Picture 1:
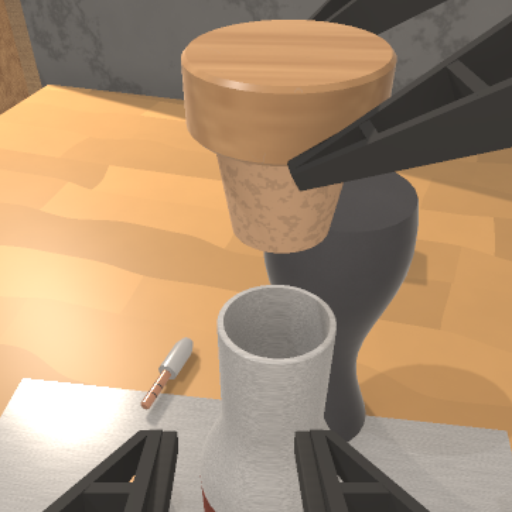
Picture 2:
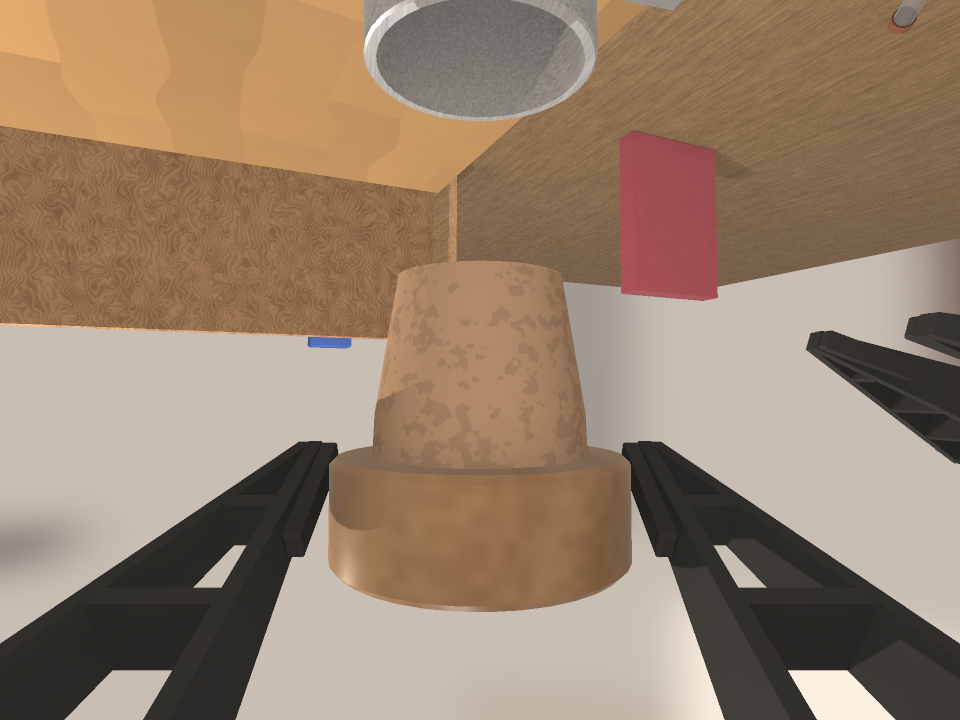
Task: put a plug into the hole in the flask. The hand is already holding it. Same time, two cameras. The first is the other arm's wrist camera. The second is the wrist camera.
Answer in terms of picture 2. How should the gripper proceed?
It's lined up and straight, so slide it straight in.
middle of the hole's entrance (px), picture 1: (276,320)
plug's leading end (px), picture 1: (280,225)
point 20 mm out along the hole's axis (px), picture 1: (278,268)
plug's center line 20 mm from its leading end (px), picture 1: (283,154)
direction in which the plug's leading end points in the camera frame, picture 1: [0.02, 0.71, 0.70]
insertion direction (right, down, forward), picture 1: [0.02, 0.71, 0.70]
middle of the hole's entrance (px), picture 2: (480,68)
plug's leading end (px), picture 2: (480,278)
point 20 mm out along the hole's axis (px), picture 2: (480,189)
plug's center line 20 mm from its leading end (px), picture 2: (480,404)
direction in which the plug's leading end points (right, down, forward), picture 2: [0.00, -1.00, 0.05]
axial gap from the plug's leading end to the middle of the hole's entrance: 34.4 mm
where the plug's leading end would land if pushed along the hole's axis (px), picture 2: (480,68)
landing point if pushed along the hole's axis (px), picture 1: (276,320)
